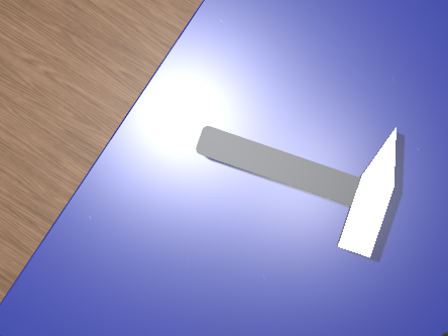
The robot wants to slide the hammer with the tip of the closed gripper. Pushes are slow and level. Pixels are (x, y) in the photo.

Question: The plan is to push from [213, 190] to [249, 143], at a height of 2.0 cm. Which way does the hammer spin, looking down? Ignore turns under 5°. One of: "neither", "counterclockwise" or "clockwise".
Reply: clockwise

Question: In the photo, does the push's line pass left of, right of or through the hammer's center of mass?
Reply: Left of it

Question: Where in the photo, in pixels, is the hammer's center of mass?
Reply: [362, 198]
